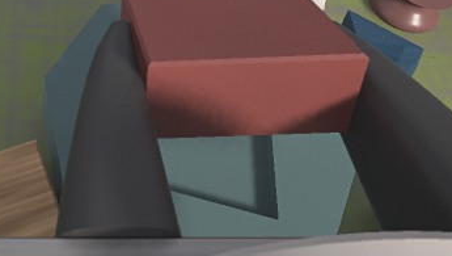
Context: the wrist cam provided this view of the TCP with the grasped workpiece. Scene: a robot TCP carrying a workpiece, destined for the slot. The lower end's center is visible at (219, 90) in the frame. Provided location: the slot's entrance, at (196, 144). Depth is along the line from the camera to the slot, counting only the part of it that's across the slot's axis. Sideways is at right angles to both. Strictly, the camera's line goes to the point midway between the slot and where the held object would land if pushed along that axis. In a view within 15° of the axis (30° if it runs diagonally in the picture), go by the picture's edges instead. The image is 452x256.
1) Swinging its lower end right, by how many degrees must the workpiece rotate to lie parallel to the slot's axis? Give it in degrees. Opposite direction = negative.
-16

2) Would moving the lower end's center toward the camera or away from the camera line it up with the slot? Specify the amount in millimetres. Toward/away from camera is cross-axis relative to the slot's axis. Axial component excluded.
away, 4 mm

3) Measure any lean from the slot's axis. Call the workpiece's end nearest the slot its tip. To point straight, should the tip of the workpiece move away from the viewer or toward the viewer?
away

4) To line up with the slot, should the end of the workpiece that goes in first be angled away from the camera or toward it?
away

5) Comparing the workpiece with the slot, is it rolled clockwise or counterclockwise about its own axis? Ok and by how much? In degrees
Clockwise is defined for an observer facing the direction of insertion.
counterclockwise, 15°

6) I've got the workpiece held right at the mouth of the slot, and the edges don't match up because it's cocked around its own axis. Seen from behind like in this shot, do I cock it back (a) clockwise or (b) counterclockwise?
a

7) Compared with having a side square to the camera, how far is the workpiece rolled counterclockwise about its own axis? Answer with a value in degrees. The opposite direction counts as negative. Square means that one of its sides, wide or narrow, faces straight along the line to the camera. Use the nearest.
25
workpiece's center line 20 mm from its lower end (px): (228, 30)
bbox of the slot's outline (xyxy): [116, 82, 278, 220]
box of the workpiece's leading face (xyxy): [122, 50, 340, 138]
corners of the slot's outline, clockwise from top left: (128, 82), (270, 116), (278, 220), (116, 176)
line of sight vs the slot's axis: 27°
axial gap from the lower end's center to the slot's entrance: 43 mm
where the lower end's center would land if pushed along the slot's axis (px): (183, 150)
